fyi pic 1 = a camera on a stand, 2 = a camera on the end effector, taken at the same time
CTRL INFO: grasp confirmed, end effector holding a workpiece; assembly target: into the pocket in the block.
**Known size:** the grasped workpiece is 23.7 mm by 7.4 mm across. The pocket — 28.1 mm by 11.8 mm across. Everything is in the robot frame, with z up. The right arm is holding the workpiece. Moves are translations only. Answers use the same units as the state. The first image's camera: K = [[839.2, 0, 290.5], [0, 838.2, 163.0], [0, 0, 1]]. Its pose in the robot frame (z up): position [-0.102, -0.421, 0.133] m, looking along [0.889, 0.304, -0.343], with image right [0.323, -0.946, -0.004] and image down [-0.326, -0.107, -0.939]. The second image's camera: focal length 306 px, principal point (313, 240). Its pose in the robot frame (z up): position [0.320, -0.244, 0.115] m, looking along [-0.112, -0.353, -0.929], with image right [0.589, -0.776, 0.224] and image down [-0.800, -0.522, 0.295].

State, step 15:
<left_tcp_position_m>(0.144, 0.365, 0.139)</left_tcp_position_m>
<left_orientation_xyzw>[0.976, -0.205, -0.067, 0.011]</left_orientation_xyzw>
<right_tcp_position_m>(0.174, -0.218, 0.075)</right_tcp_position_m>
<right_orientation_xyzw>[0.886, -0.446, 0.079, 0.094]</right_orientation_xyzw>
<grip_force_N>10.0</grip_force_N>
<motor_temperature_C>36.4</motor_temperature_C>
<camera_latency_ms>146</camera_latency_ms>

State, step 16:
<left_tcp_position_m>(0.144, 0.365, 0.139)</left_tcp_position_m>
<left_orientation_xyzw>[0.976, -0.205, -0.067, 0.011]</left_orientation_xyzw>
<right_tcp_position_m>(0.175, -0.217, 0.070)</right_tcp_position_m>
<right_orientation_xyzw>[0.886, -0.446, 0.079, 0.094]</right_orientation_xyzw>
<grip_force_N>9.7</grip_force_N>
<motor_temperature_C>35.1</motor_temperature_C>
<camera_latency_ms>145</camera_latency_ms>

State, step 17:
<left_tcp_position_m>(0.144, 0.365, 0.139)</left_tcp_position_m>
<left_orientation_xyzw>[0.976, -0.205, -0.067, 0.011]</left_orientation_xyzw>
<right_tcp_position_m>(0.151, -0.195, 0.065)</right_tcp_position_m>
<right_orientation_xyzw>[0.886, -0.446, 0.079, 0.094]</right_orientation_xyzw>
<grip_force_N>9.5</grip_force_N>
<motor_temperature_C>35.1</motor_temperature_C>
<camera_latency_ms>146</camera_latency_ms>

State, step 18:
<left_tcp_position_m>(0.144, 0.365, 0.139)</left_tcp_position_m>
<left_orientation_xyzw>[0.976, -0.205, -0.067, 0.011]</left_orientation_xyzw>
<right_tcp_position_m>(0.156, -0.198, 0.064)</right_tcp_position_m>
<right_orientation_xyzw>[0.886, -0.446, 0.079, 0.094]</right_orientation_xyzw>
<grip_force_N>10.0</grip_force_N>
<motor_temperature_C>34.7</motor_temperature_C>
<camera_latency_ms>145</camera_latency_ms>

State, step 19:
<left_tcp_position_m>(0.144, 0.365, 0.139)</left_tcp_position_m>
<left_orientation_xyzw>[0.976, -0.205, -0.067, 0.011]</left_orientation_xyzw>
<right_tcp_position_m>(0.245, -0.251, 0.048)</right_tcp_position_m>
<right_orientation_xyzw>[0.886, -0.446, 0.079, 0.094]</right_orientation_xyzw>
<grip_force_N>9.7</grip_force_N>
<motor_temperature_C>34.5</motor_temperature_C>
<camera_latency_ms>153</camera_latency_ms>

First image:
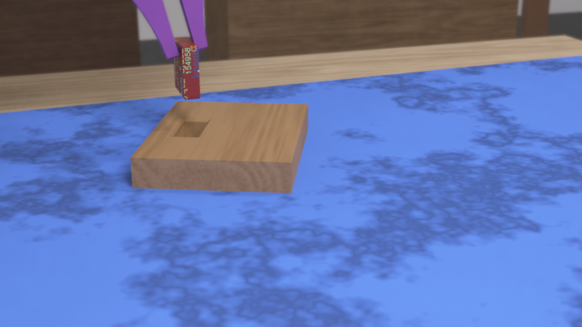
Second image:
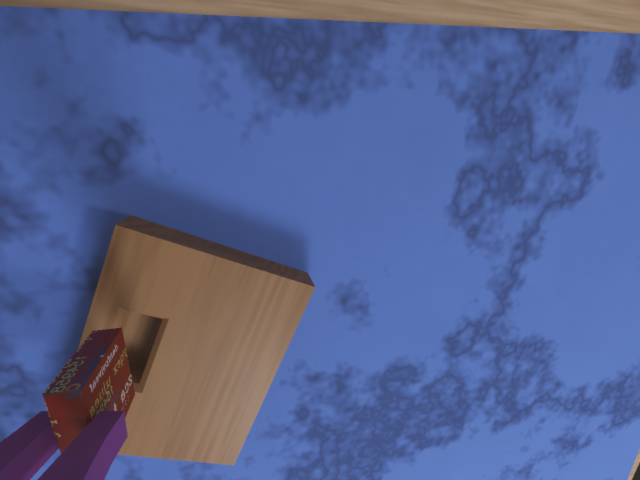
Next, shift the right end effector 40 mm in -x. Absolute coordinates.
(0.205, -0.251, 0.048)
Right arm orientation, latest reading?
[0.886, -0.446, 0.079, 0.094]
